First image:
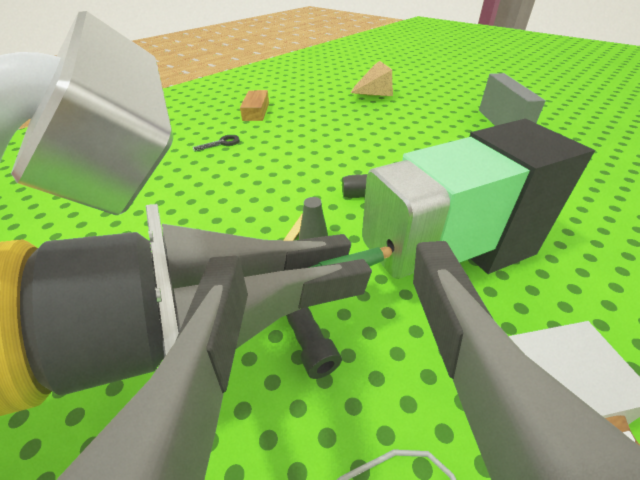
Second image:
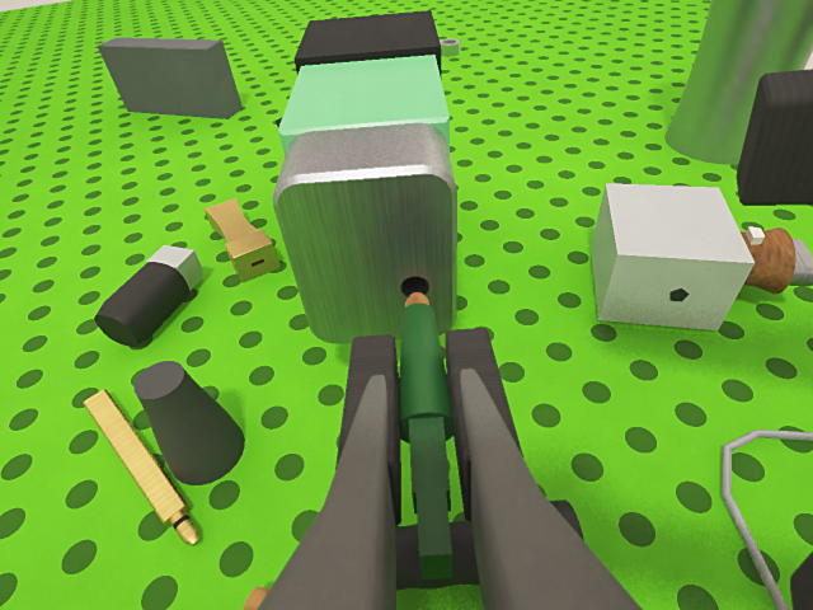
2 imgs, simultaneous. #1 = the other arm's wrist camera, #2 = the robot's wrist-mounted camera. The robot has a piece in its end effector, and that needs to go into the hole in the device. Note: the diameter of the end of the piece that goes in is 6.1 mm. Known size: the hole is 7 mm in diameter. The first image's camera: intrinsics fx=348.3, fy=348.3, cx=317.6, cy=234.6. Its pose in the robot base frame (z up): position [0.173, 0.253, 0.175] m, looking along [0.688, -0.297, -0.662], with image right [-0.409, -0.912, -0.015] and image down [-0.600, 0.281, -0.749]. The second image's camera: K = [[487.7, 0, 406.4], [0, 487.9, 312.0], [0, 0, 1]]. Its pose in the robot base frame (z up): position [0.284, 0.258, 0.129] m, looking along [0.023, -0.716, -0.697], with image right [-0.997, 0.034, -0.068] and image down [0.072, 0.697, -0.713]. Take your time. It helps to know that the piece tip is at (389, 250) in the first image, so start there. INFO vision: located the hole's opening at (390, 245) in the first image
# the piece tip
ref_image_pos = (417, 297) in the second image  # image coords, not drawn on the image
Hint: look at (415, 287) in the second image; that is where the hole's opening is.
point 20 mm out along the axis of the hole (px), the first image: (358, 256)
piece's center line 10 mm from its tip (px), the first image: (374, 256)
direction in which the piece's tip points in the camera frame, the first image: [0.91, -0.28, 0.30]
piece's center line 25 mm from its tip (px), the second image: (422, 370)
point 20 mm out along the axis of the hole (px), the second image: (418, 343)
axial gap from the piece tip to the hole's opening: 0.1 mm
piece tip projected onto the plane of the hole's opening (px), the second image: (417, 297)
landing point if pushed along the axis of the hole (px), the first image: (390, 250)
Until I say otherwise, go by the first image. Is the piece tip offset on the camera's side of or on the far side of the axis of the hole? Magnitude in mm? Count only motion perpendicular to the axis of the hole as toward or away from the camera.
far side, 2.5 mm
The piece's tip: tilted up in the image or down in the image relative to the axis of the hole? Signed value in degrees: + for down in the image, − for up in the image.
0
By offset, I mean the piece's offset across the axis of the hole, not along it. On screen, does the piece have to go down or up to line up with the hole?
Up
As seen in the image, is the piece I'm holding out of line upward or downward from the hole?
downward
